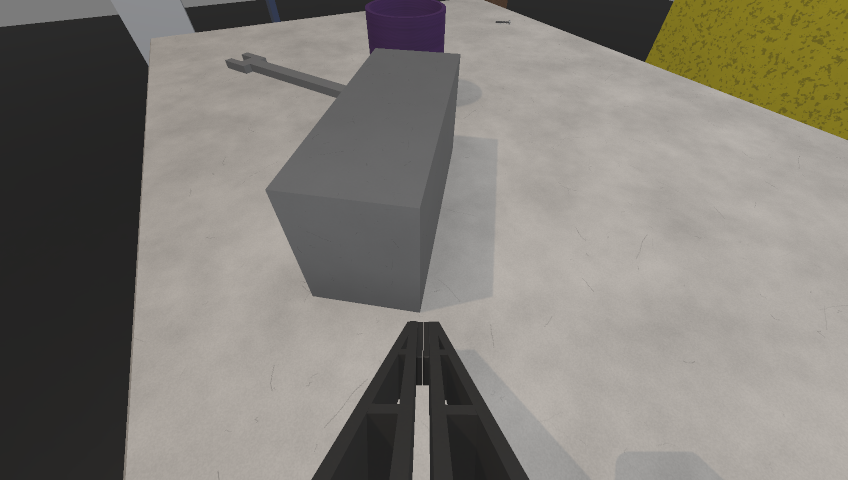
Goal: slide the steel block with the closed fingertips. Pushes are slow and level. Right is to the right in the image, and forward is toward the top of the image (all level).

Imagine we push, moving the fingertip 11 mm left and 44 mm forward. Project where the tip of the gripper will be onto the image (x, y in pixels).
[401, 251]

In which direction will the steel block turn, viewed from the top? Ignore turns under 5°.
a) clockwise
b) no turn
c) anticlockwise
b

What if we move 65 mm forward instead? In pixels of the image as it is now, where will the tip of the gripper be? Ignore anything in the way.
[423, 222]

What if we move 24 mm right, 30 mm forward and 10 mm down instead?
[471, 287]

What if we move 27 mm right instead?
[488, 333]

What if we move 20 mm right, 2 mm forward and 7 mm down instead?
[469, 335]

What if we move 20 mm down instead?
[422, 353]

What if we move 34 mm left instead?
[339, 333]

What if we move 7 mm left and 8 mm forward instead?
[407, 317]

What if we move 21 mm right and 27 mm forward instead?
[467, 279]
